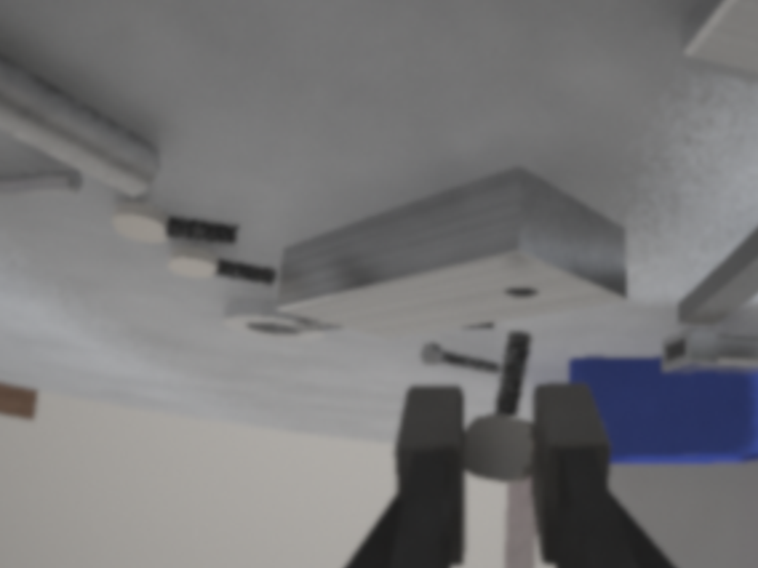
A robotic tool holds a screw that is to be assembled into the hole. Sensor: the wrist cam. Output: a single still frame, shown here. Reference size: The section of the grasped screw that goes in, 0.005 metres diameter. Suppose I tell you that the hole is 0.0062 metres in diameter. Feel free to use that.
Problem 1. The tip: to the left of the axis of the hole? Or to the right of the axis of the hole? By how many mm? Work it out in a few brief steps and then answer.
Tip at (520, 333), hole at (521, 292)
Gap along the axis ≈ 7.4 mm
Pushed straight in, it lands at (521, 294)
Its miss has a component of 0.1 px right
Scale that way ≈ 5.36 px/mm
Offset = 0.1 / 5.36 = 0.0 mm
Answer: 0.0 mm
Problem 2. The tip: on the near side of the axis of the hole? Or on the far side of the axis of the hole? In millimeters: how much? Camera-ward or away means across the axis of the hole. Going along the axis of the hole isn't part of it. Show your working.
Tip at (520, 333), hole at (521, 292)
Gap along the axis ≈ 7.4 mm
Pushed straight in, it lands at (521, 294)
Its miss has a component of 2.1 px to the far side
Scale that way ≈ 1.45 px/mm
Offset = 2.1 / 1.45 = 1.4 mm
Answer: far side, 1.4 mm
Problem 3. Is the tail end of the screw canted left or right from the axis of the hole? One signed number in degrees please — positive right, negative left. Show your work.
Tip at (520, 333)
20 mm back along its center line: (500, 440)
If it were straight, that would be at (517, 441)
The difference has a component of 16.5 px left
At about 5.57 px/mm, that's 16.5 / 5.57 = 3.0 mm
Its tail end leans asin(3.0 / 20) = 9° that way, so its tip points right
Answer: -9
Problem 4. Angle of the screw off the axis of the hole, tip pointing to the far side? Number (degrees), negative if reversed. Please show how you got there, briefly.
If it were straight, the screw would be seen about 78° from end-on
It's seen about 78° from end-on
Its tail end leans 78 - 78 = 0°
Answer: 0
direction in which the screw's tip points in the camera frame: [0.19, -0.94, 0.27]
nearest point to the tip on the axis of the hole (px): (520, 331)
